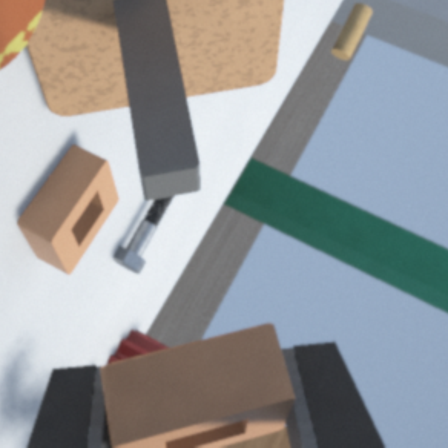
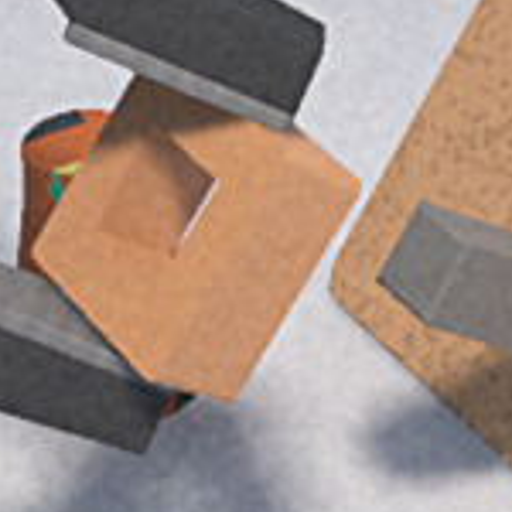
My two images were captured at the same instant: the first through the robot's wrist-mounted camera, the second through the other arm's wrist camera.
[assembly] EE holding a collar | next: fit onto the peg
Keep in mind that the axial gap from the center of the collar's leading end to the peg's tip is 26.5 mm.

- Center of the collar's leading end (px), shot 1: x=190, y=364
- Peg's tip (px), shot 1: x=171, y=184
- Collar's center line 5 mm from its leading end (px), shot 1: x=198, y=401
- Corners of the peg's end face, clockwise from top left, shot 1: x=143, y=177, x=196, y=167, x=198, y=191, x=147, y=200
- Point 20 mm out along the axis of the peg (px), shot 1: x=193, y=308
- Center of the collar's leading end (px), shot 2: x=232, y=234
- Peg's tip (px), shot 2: x=419, y=261
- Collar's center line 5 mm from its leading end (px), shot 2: x=192, y=220
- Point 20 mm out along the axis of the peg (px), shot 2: x=272, y=215
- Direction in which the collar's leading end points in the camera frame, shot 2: [0.66, 0.27, 0.70]
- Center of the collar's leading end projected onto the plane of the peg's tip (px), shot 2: x=432, y=295
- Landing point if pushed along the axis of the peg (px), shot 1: x=162, y=197
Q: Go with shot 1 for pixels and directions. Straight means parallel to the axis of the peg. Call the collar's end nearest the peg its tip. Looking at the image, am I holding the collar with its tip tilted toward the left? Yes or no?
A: Yes
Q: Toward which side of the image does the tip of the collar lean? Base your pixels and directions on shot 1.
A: Left
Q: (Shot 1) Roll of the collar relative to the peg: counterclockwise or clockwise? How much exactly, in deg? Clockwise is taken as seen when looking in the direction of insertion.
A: 0°
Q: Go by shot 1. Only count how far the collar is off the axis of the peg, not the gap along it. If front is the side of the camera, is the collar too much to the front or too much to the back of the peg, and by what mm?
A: Too much to the back, 3.7 mm.
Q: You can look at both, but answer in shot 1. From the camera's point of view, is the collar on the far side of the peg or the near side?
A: The far side
